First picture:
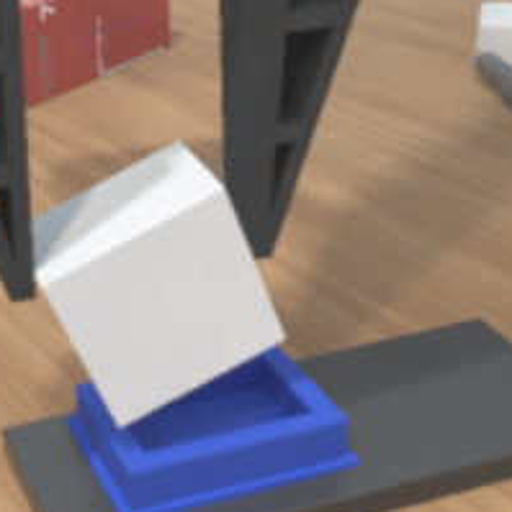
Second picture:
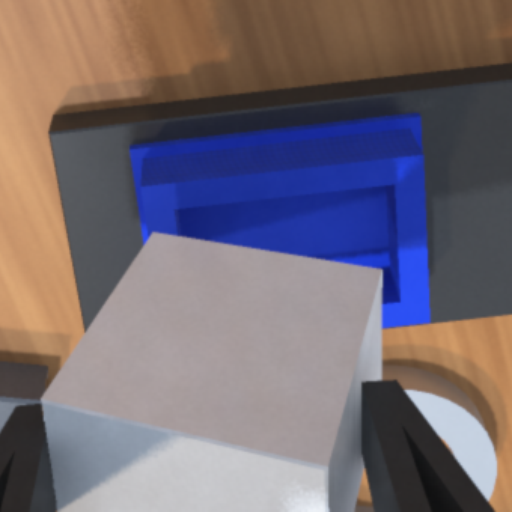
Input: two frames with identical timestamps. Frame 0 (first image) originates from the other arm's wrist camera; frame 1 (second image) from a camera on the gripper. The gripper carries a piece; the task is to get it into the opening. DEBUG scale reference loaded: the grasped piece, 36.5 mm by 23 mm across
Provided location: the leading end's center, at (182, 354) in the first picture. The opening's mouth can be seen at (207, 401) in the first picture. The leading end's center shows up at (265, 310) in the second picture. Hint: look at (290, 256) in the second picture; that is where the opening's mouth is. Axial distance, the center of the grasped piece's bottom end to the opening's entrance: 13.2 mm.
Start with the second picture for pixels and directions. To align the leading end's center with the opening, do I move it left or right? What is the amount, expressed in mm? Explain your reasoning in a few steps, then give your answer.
Leading end at (265, 310), opening at (290, 256)
Gap along the axis ≈ 13.2 mm
Pushed straight in, it lands at (258, 260)
Its miss has a component of 31.6 px left
Scale that way ≈ 5.85 px/mm
Offset = 31.6 / 5.85 = 5.4 mm
=> 5.4 mm right

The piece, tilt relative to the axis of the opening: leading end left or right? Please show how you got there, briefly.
Leading end at (265, 310)
30 mm back along its center line: (202, 459)
If it were straight, that would be at (288, 464)
The difference has a component of 85.1 px left
At about 7.78 px/mm, that's 85.1 / 7.78 = 10.9 mm
Its tail end leans asin(10.9 / 30) = 21° that way, so its leading end points right
=> Right

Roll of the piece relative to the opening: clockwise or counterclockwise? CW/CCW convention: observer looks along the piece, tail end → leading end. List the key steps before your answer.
Across its leading end, its midline runs from (159, 290) to (382, 331)
Matched to the opening, that would run from (159, 295) to (381, 326)
So it's rolled about 3° clockwise
=> Clockwise
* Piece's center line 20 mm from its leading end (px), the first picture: (146, 279)
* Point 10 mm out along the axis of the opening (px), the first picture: (207, 361)
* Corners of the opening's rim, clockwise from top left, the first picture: (104, 391), (262, 355), (314, 412), (144, 453)
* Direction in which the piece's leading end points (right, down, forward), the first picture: [0.40, 0.72, 0.57]
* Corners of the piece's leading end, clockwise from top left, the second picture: (153, 230), (382, 268), (381, 392), (163, 347)
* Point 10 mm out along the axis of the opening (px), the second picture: (297, 294)
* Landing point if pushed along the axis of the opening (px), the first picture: (182, 407)
